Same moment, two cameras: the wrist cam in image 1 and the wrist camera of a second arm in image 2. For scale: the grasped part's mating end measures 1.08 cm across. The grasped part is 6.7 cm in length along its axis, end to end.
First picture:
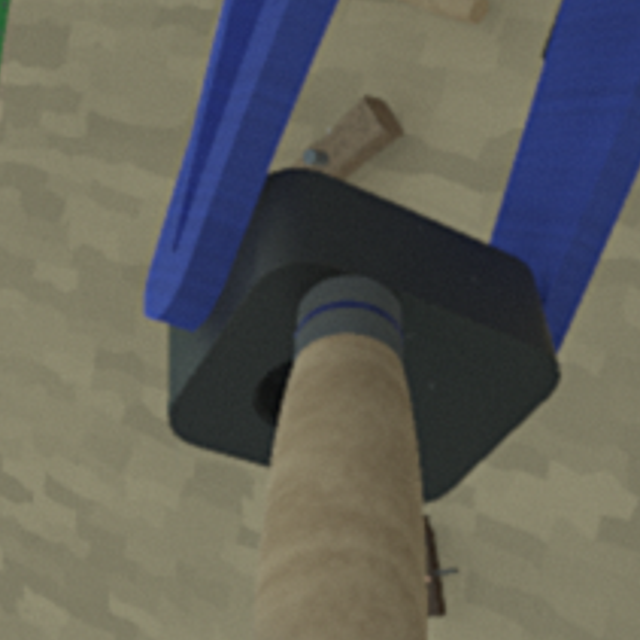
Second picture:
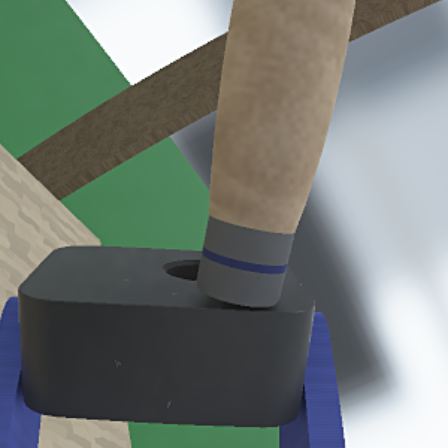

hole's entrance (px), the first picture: (310, 397)
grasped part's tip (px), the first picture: (350, 313)
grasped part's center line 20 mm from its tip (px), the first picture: (345, 455)
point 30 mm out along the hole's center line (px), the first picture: (331, 625)
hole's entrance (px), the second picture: (205, 270)
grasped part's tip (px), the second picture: (237, 293)
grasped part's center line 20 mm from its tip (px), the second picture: (269, 136)
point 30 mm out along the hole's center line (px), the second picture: (219, 67)
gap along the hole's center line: 0.8 mm
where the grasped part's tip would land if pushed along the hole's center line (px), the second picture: (236, 299)
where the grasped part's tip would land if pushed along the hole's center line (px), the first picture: (349, 308)
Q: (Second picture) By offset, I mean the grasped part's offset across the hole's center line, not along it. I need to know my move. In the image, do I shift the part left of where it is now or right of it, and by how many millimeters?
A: Left of it, 4.5 mm
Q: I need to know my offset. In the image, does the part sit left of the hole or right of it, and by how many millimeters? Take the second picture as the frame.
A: Right of it, 4.5 mm
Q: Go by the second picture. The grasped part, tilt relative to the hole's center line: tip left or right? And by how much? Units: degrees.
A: 7° left
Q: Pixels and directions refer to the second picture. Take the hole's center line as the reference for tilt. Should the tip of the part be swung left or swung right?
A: It should be swung right.
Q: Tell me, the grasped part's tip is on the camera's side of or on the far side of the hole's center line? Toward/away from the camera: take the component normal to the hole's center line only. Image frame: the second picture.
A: camera's side
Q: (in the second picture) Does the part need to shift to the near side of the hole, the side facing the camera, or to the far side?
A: far
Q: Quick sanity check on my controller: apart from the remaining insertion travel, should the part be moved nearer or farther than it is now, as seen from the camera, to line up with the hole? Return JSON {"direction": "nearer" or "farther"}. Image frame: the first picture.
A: {"direction": "farther"}
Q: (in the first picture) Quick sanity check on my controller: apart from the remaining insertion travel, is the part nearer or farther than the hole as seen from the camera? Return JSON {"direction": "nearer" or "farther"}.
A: {"direction": "nearer"}
